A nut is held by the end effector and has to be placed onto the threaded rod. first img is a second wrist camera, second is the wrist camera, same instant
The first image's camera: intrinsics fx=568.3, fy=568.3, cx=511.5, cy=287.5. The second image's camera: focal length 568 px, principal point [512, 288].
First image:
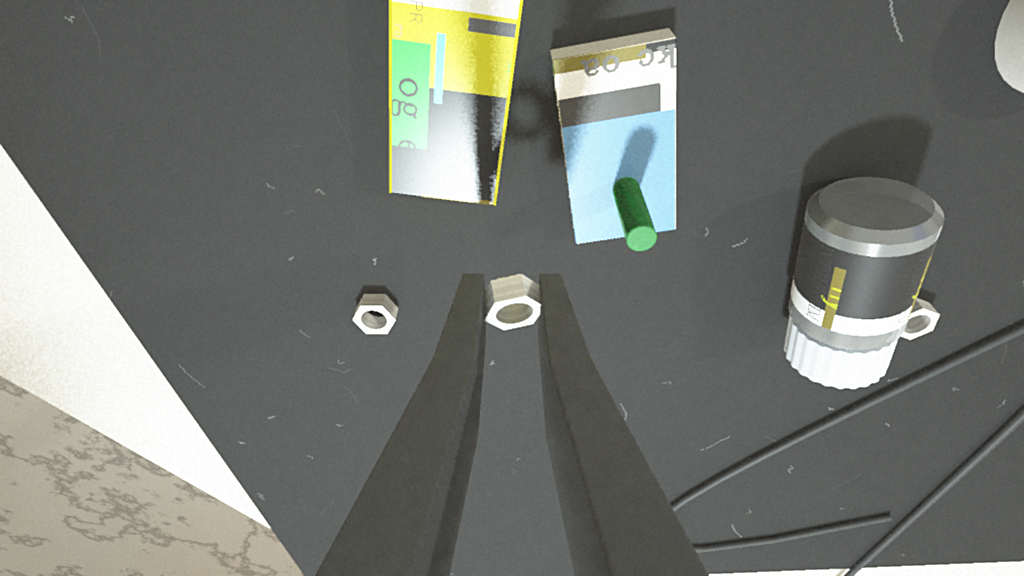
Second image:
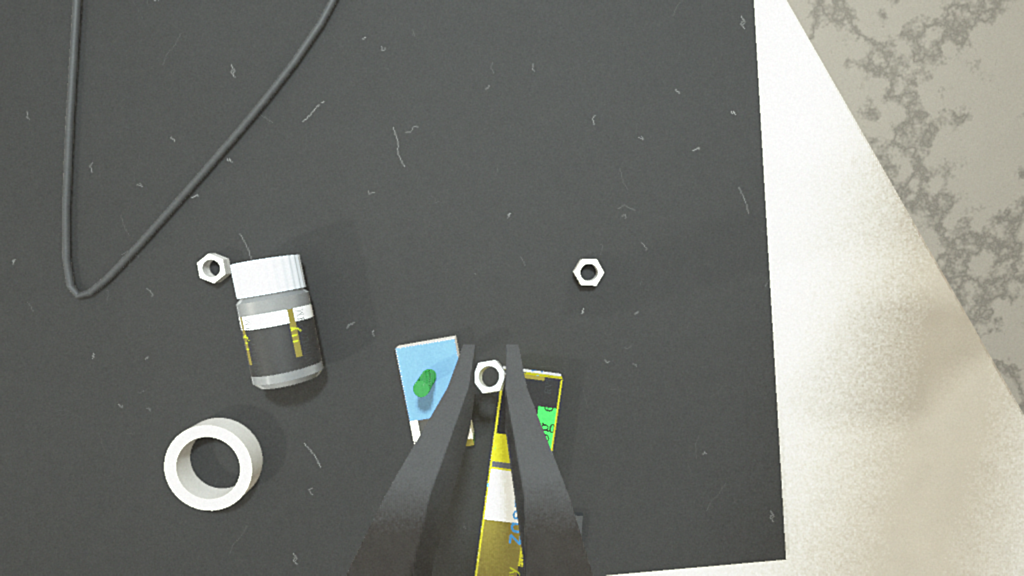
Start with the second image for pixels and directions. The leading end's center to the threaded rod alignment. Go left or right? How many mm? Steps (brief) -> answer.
Leading end at [492, 377], threaded rod at [421, 389]
Gap along the axis ≈ 7.9 mm
Pushed straight on, it lands at [492, 371]
Its miss has a component of 71.9 px right
Scale that way ≈ 2.9 px/mm
Offset = 71.9 / 2.9 = 24.8 mm
So: left, 24.8 mm
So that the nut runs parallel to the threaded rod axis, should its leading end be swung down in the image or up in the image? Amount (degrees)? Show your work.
Leading end at [492, 377]
10 mm back along its center line: [485, 375]
If it were straight, that would be at [490, 384]
The difference has a component of 8.5 px up in the image
At about 3.14 px/mm, that's 8.5 / 3.14 = 2.7 mm
Its back end leans asin(2.7 / 10) = 16° that way, so its leading end points down in the image
So: up, 16°
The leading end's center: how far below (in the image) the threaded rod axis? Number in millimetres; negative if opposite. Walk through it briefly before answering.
Leading end at [492, 377], threaded rod at [421, 389]
Gap along the axis ≈ 7.9 mm
Pushed straight on, it lands at [492, 371]
Its miss has a component of 17.4 px up in the image
Scale that way ≈ 2.85 px/mm
Offset = 17.4 / 2.85 = 6.1 mm
So: -6.1
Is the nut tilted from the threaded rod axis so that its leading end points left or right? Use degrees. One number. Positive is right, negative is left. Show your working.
Leading end at [492, 377]
10 mm back along its center line: [485, 375]
If it were straight, that would be at [490, 384]
The difference has a component of 5.1 px left
At about 3.19 px/mm, that's 5.1 / 3.19 = 1.6 mm
Its back end leans asin(1.6 / 10) = 9° that way, so its leading end points right
So: 9
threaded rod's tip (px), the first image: [641, 239]
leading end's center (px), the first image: [510, 290]
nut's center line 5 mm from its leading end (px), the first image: [514, 313]
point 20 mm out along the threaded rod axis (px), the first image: [663, 308]
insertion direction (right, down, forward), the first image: [0.00, -0.63, 0.78]
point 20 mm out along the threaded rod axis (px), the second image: [410, 405]
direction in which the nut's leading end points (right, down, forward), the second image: [0.16, 0.20, 0.97]
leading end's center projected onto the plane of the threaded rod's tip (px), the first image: [510, 265]
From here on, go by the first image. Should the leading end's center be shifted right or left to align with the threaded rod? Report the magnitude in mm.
right, 25.5 mm
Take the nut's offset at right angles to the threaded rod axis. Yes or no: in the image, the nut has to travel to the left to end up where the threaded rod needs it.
No
